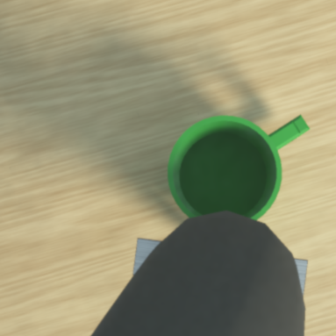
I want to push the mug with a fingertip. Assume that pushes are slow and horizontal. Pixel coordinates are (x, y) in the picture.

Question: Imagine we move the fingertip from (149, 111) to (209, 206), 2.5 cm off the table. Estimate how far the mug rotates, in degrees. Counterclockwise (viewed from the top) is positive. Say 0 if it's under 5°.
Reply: 55
